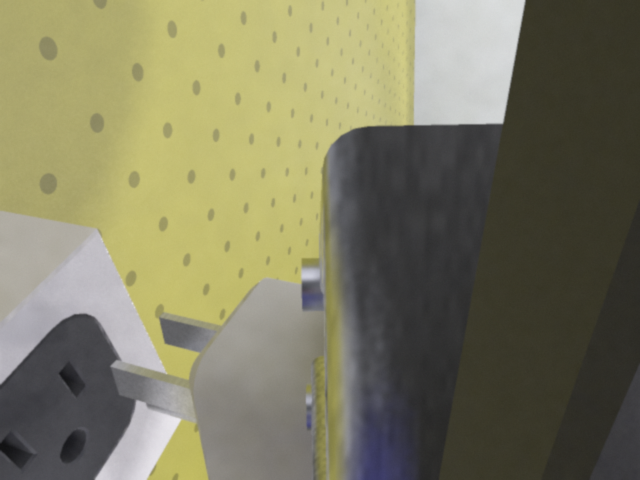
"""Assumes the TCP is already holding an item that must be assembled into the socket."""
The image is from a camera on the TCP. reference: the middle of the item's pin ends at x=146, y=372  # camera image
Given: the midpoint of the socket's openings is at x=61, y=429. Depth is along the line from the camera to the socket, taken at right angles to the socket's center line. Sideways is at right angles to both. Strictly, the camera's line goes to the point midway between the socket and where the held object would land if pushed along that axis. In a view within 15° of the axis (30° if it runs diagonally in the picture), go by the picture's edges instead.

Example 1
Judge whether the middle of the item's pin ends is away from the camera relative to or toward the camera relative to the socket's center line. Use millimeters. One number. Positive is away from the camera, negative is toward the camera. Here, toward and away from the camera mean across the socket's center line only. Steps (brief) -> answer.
Leading end at x=146, y=372, socket at x=61, y=429
Gap along the axis ≈ 8.8 mm
Pushed straight in, it lands at x=105, y=361
Its miss has a component of 11.5 px away from the camera
Scale that way ≈ 3.63 px/mm
Offset = 11.5 / 3.63 = 3.2 mm
Answer: 3.2

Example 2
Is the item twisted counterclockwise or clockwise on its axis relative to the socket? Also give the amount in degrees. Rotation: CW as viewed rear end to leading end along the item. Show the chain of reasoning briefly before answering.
Across its leading end, its midline runs from x=119, y=402 to x=169, y=346
Matched to the socket, that would run from x=122, y=407 to x=167, y=341
So it's rolled about 11° clockwise
Answer: Clockwise, 11 deg

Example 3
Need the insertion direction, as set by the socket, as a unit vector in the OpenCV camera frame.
[-0.95, -0.16, 0.28]

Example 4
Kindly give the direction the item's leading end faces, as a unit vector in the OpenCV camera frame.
[-0.95, -0.16, 0.28]
